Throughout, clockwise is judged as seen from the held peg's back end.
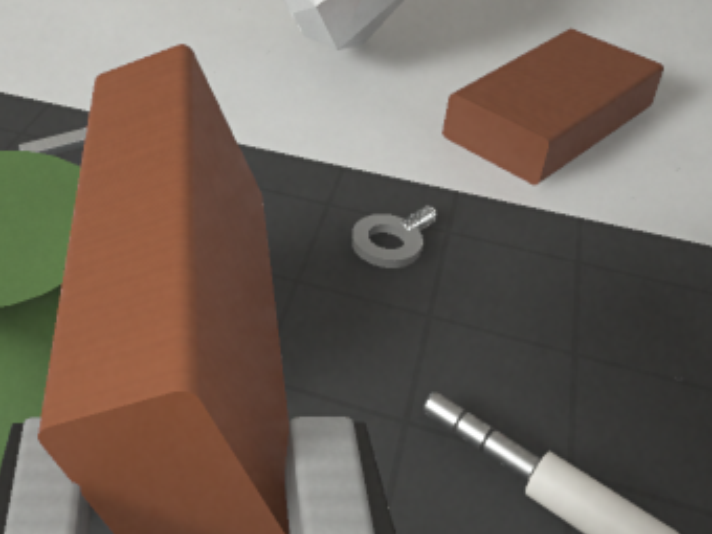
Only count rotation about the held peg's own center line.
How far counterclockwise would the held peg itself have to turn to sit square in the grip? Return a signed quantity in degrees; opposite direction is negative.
-23
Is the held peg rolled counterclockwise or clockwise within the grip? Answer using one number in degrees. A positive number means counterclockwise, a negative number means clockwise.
23
